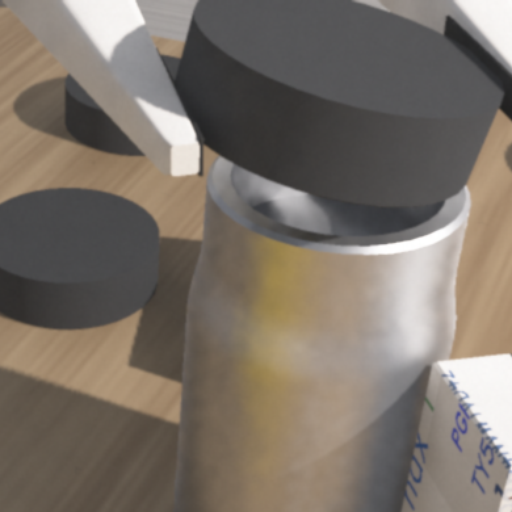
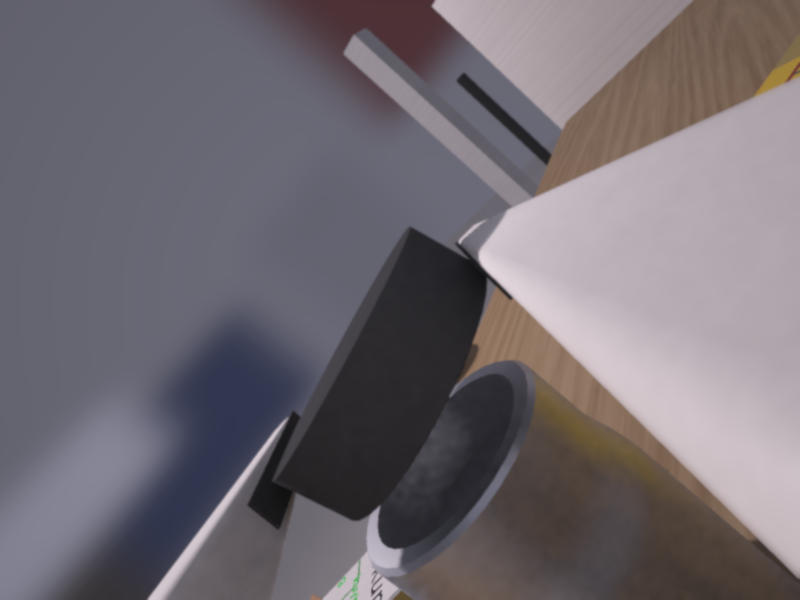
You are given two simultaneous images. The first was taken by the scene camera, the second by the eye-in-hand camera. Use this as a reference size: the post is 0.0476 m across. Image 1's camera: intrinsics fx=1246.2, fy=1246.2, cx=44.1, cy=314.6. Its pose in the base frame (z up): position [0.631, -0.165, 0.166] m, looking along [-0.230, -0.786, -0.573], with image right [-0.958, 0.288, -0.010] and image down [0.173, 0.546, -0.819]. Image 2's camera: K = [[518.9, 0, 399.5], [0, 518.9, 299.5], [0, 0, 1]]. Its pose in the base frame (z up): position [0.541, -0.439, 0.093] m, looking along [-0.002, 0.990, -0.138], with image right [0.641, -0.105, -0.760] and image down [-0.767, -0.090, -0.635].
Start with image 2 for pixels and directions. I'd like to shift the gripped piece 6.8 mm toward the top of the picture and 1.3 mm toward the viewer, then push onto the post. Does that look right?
No. That move goes the wrong way. Tilt the gripped piece's tail end 10.7° toward the top of the picture and 3.8° toward the viewer, pivoting on its leading end. Move the gripped piece 6.8 mm toward the bottom of the picture and 1.3 mm toward the viewer. Then guide it straight on.
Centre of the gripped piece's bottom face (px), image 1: (318, 131)
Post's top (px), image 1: (337, 181)
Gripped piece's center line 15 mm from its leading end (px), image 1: (345, 51)
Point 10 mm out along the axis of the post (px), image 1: (344, 132)
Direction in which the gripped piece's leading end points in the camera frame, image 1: [-0.19, 0.82, 0.55]
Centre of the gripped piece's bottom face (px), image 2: (414, 386)
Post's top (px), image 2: (442, 453)
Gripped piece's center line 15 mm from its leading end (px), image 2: (346, 350)
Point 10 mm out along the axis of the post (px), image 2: (403, 422)
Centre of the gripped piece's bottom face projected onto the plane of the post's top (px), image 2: (461, 424)
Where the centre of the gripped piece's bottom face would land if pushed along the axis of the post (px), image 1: (310, 192)
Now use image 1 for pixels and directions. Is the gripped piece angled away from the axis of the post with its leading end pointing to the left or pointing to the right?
Left
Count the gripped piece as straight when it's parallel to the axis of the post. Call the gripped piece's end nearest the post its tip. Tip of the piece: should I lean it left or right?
Right.
